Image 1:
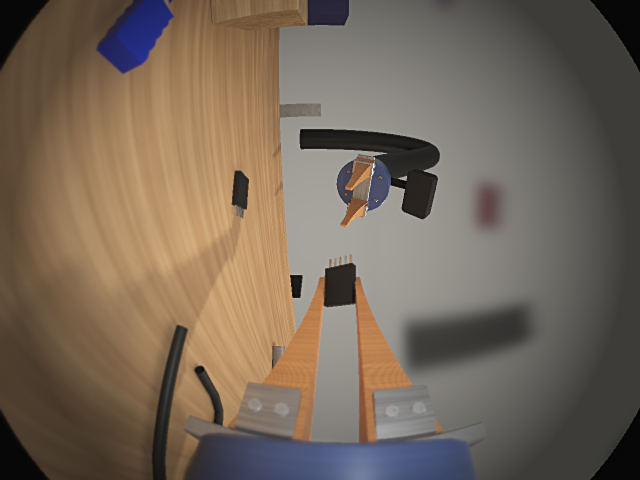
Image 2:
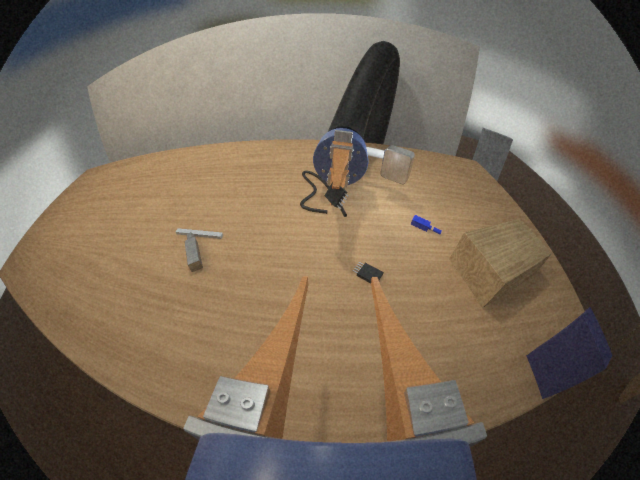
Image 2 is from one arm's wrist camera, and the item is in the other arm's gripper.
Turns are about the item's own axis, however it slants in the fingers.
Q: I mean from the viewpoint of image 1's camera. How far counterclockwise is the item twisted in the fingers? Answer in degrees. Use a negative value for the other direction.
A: +29.7

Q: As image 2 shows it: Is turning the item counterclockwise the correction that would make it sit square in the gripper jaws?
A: yes

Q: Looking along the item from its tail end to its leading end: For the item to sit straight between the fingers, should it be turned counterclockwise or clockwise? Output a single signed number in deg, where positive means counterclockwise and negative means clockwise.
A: -29.7

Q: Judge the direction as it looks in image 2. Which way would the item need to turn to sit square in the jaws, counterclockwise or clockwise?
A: counterclockwise
